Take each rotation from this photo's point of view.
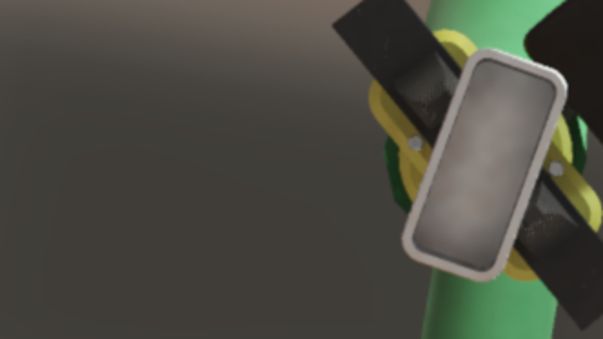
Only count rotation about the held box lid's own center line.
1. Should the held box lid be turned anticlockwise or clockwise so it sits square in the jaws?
Clockwise

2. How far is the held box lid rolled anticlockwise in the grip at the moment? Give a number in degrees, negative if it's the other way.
+31.1
